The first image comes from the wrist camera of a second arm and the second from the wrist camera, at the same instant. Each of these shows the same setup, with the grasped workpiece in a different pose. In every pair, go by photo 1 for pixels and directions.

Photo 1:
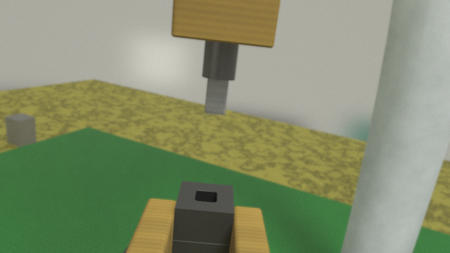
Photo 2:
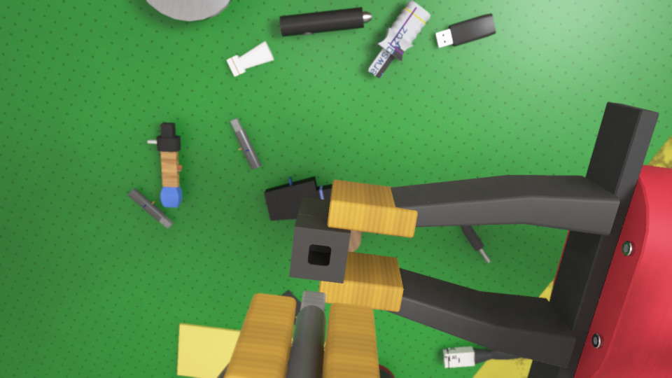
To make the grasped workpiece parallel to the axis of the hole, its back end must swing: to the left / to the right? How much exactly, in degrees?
0 deg
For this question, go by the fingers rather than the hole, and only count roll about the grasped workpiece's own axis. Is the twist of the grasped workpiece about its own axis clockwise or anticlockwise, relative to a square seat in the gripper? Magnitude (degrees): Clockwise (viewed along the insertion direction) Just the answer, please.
0 deg
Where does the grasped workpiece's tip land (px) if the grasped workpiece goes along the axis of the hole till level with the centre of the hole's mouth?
(206, 196)
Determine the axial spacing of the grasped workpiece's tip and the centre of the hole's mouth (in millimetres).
29.1 mm

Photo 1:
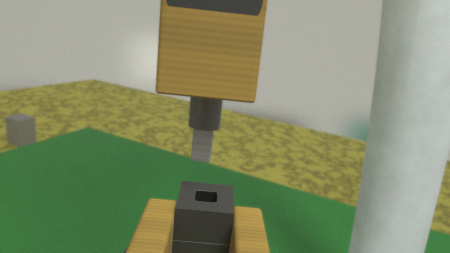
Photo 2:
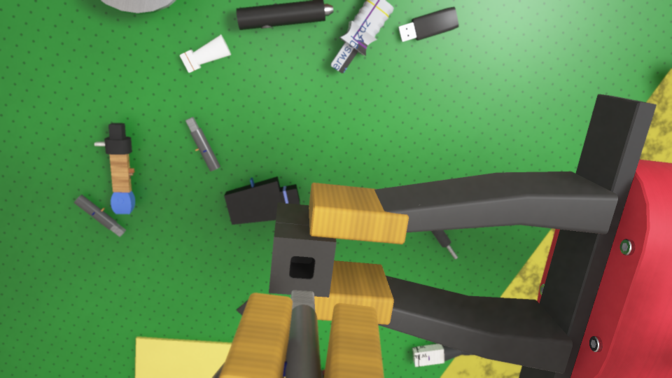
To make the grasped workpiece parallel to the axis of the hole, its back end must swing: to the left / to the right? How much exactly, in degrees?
0 deg
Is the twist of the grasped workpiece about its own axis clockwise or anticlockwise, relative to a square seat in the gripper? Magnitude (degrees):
0 deg
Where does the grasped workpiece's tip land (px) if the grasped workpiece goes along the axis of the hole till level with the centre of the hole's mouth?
(197, 195)
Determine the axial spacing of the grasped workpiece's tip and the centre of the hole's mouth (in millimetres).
13.6 mm

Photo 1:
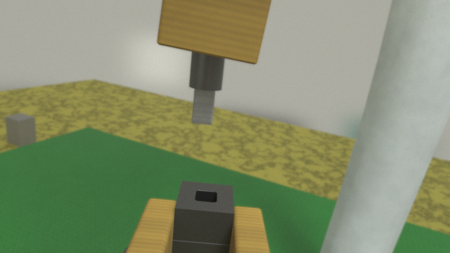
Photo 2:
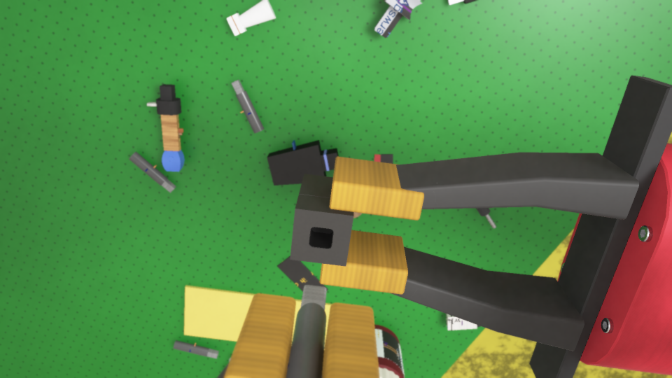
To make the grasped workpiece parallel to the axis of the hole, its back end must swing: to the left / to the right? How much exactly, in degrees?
0 deg
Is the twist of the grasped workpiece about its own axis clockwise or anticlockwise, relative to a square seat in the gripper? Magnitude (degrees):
0 deg
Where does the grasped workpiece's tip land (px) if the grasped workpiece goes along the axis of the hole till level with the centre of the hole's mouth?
(195, 195)
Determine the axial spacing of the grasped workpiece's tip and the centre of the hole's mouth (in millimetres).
25.7 mm

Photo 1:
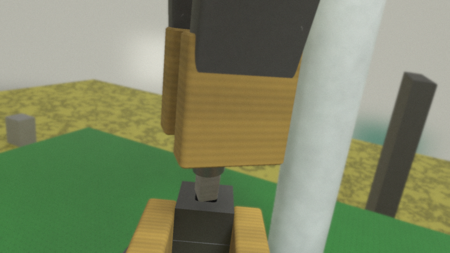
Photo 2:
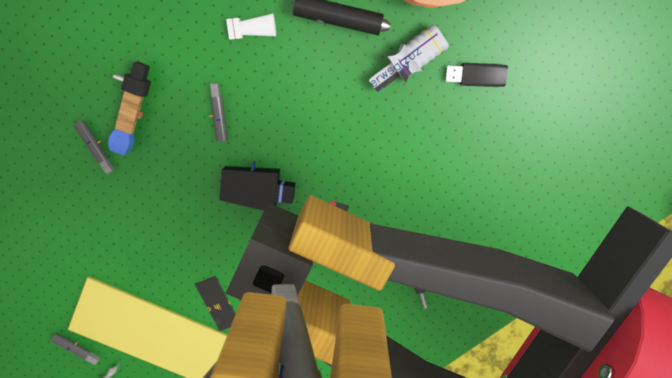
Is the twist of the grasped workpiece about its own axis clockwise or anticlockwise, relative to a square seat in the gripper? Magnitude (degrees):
0 deg
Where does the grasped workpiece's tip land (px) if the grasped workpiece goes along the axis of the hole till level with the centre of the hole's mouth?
(204, 203)
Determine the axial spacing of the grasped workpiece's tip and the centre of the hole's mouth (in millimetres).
3.4 mm
